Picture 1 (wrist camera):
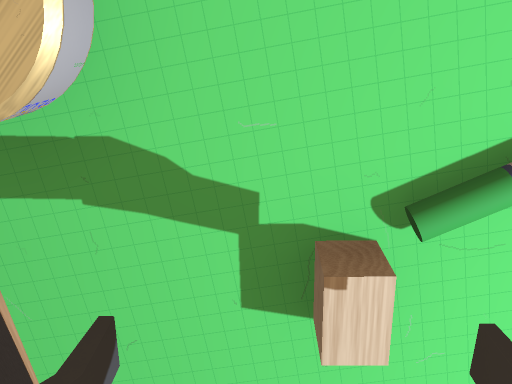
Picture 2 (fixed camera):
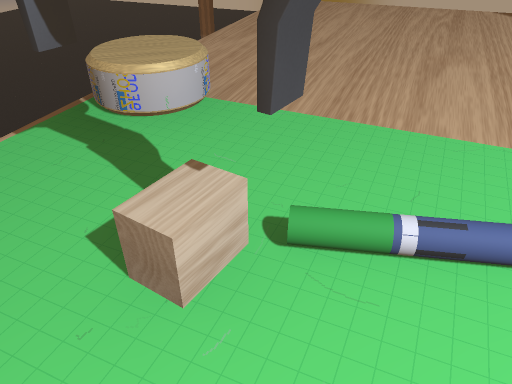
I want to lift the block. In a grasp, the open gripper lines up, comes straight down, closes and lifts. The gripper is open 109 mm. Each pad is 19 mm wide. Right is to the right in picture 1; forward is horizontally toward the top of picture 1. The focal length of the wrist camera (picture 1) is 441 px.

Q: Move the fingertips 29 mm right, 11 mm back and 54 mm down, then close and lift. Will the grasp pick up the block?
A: Yes.

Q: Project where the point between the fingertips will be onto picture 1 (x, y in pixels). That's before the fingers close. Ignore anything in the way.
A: [354, 286]

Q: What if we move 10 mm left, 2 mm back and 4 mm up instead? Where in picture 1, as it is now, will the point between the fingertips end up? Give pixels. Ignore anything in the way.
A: [261, 359]

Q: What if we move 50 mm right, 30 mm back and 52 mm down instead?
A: [401, 327]
